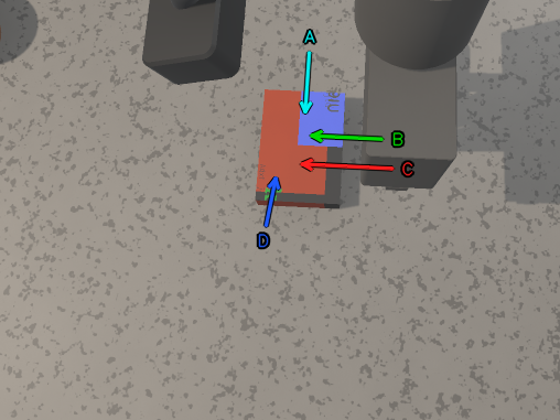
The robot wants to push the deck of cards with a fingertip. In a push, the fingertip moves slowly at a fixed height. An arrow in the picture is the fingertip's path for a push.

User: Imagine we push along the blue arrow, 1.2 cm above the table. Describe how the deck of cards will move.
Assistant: It slides, and turns clockwise by about 10° (seen from above).
